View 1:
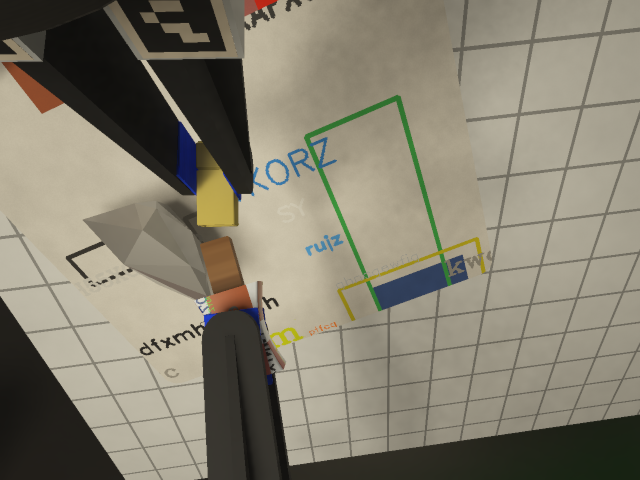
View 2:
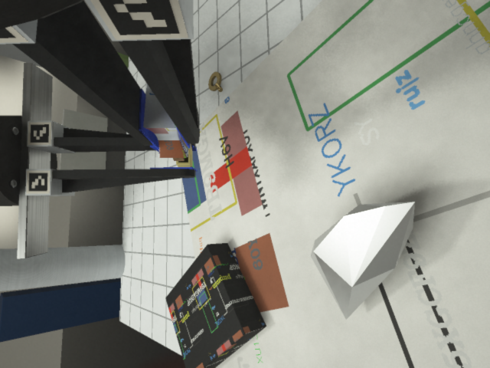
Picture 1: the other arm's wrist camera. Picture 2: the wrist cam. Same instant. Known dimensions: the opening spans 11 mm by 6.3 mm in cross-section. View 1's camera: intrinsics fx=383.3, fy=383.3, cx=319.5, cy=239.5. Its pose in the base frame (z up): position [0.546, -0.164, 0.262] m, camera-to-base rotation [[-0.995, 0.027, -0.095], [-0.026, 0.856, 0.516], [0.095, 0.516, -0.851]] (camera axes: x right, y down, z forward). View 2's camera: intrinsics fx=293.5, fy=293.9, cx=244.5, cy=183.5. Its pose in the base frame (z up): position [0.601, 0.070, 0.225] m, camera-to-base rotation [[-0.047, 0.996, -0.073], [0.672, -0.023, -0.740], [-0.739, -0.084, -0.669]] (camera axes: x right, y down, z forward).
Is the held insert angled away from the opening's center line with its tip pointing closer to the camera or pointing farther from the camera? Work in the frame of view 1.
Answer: Farther
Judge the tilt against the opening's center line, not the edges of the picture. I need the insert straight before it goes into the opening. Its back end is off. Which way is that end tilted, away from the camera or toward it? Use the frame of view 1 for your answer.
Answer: Toward the camera.
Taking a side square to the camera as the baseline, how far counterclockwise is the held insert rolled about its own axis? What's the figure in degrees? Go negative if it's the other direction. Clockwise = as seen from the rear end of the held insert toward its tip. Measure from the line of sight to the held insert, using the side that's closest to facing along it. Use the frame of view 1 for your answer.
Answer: 11
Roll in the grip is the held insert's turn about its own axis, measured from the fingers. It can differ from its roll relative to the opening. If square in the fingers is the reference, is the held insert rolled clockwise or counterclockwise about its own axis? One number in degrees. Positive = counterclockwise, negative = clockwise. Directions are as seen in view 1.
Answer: 0
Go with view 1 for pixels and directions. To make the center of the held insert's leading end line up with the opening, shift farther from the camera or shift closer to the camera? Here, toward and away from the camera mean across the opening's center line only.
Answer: Farther
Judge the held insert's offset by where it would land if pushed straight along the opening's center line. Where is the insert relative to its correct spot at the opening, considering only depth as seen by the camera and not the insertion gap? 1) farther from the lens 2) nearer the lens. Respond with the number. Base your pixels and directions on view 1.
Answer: 2
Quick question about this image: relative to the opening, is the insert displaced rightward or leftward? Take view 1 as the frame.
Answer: It's displaced leftward.
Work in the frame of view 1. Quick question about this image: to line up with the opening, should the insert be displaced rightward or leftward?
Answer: It should be displaced rightward.
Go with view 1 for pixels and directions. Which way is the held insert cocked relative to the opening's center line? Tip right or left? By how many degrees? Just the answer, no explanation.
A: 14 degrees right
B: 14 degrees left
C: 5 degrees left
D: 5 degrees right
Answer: B
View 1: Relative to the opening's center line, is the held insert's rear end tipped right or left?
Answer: Right
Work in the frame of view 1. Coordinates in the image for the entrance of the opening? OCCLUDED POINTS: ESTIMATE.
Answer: (218, 225)
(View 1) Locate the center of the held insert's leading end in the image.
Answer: (215, 240)
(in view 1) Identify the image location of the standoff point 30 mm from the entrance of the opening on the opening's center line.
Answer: (219, 305)
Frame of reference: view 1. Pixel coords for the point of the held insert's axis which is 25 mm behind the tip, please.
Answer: (234, 305)
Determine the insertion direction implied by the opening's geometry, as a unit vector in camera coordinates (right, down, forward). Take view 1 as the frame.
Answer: [-0.03, -1.00, 0.05]
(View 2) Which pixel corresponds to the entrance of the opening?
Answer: (183, 153)
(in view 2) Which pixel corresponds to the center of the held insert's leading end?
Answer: (179, 153)
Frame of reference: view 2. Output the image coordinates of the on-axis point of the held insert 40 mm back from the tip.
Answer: (167, 118)
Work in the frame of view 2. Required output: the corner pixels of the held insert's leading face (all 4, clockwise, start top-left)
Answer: (175, 145), (184, 145), (183, 160), (174, 160)
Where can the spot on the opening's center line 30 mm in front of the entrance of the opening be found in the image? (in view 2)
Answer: (179, 144)
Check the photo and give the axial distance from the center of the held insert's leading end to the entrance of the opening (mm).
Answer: 6 mm
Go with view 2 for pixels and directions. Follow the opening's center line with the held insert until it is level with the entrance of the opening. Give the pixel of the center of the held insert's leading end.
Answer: (180, 154)
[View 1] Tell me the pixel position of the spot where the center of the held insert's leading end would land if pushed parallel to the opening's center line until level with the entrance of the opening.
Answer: (215, 225)
